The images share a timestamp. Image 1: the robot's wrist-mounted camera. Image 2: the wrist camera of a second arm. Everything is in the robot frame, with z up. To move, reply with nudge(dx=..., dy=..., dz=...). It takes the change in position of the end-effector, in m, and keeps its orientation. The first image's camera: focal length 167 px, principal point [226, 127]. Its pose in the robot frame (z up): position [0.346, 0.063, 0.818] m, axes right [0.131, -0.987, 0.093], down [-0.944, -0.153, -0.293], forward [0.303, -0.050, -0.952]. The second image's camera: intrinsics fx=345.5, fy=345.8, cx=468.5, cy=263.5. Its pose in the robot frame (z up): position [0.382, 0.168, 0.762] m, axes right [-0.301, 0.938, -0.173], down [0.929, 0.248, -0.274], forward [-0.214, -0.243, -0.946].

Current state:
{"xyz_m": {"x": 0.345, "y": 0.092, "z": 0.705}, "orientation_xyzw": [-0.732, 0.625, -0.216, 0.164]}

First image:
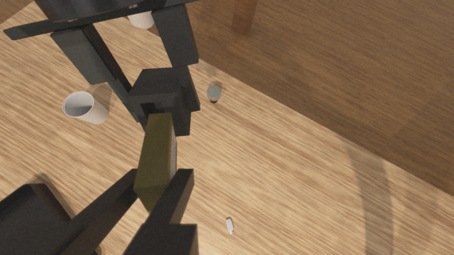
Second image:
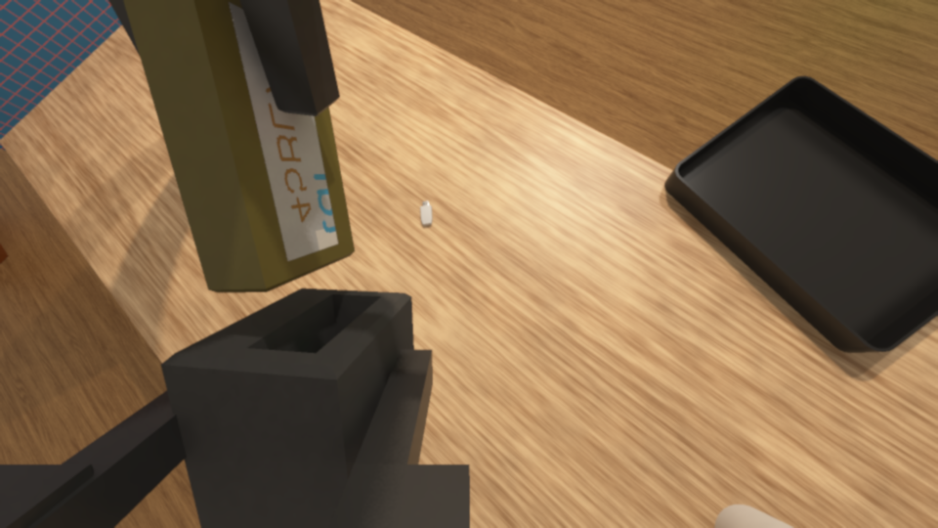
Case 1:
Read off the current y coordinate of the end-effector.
0.092 m
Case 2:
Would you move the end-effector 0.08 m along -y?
nudge(dx=0.000, dy=-0.080, dz=0.000)
